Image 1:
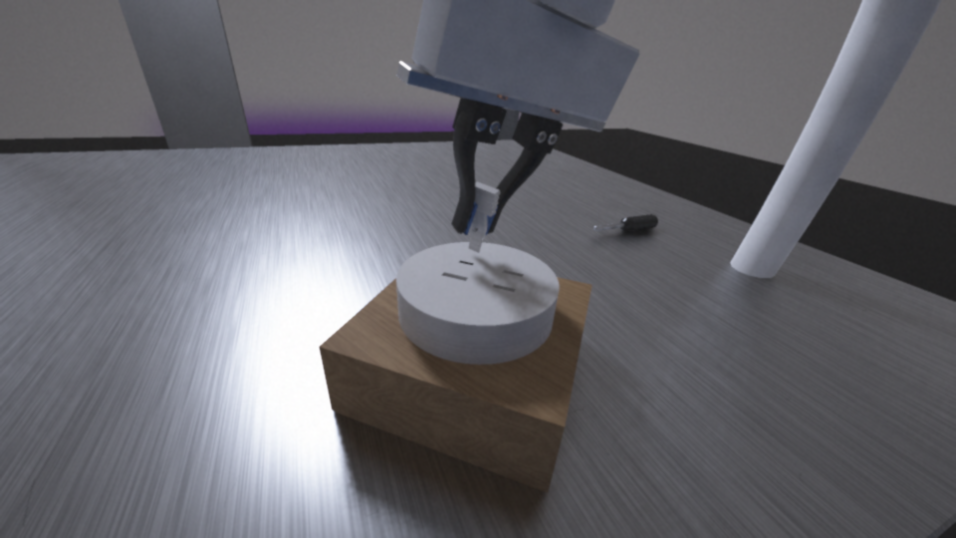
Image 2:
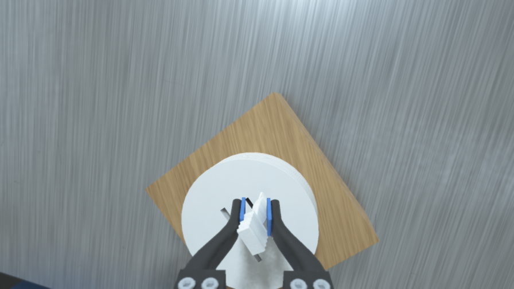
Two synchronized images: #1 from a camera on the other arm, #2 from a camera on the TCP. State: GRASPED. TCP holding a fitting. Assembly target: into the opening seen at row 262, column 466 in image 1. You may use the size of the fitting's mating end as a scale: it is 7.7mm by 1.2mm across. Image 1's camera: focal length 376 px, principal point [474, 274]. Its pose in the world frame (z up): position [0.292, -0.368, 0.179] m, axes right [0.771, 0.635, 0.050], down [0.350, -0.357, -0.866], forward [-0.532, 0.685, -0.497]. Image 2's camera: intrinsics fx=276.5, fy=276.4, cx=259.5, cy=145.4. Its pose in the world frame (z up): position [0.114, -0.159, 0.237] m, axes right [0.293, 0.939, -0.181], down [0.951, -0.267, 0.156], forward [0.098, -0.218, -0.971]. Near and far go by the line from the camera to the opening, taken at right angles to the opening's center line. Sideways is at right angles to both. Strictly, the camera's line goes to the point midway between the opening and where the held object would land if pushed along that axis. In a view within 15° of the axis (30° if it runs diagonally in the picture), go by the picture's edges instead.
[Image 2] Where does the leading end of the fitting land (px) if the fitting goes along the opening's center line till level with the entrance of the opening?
[265, 195]
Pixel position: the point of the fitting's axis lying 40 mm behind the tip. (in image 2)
[251, 238]
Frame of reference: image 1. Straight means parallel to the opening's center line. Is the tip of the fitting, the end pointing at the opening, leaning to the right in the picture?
No
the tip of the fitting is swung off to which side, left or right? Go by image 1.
left
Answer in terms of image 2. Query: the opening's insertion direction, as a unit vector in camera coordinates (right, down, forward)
[0.18, -0.16, 0.97]
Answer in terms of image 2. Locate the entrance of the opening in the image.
[250, 203]
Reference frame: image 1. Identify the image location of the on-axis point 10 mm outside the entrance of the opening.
[467, 248]
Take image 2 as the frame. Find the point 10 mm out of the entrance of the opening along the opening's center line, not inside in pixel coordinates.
[247, 209]
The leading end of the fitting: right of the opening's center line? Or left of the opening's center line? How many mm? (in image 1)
right, 4.4 mm
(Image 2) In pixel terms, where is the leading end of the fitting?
[264, 196]
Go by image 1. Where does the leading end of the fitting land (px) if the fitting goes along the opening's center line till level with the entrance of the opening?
[473, 255]
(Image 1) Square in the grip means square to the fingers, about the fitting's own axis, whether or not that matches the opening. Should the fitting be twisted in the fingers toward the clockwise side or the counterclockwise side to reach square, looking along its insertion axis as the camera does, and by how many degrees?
the clockwise side, 31.5 degrees
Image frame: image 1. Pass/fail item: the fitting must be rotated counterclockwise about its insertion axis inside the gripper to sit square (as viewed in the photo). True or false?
False
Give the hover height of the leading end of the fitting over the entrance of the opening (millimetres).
3.3 mm
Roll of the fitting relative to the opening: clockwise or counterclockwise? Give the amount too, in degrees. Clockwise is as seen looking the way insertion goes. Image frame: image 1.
clockwise, 7.9 deg
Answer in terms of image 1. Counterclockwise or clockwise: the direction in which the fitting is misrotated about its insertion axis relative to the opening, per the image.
clockwise
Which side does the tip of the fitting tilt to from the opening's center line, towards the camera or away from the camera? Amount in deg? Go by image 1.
away, 8.4 deg
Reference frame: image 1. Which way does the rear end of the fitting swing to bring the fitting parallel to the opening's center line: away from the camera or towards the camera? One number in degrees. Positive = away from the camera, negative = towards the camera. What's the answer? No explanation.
8.4
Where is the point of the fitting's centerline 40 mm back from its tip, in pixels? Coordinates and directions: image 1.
[484, 192]
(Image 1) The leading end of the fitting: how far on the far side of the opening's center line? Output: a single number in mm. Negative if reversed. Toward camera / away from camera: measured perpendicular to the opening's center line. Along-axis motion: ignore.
10.9
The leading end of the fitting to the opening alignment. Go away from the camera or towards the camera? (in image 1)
towards
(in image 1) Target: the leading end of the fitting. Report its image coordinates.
[474, 250]
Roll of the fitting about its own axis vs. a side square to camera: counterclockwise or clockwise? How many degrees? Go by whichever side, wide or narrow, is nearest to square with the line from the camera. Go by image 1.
Unclear from this view: probably between 49.0 deg clockwise and 11.0 deg clockwise. A closer look or another angle would help.
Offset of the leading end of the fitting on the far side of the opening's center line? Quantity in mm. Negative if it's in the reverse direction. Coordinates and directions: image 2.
-10.3
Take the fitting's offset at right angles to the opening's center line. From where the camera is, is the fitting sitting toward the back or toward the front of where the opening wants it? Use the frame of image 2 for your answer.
front
